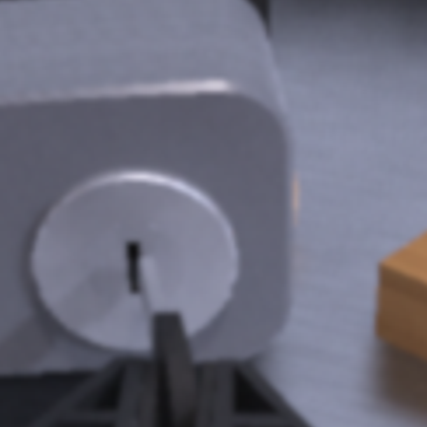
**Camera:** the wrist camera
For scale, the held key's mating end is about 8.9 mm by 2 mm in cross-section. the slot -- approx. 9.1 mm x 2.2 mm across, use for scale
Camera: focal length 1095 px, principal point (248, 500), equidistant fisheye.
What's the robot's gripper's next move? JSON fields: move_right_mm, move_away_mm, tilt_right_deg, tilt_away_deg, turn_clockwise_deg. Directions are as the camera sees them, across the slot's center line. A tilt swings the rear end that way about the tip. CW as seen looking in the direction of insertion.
{"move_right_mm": -1.5, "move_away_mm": 1.0, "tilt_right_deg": -7, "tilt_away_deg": 1, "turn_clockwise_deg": -2}
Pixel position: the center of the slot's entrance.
(134, 267)
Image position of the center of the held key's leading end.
(144, 273)
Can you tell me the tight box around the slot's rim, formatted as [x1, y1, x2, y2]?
[125, 240, 143, 294]
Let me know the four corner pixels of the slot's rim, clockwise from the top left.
(125, 241), (140, 240), (143, 293), (129, 294)
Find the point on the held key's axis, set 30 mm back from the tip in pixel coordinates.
(172, 393)
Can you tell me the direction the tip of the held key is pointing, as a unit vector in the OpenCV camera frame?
[-0.19, -0.66, 0.73]
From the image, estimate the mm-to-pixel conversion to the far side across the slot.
5.8
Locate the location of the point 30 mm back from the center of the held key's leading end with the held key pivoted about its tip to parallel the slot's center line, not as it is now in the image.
(143, 396)
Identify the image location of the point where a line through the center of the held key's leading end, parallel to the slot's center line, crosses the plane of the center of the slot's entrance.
(145, 262)
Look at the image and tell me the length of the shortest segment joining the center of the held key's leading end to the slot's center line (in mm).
1.8 mm
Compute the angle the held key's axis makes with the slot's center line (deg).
7°
